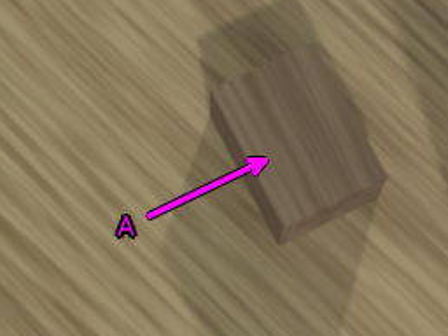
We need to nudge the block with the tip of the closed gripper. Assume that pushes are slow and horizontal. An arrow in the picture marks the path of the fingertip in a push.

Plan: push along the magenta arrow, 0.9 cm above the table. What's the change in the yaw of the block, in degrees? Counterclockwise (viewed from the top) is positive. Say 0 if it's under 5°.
0
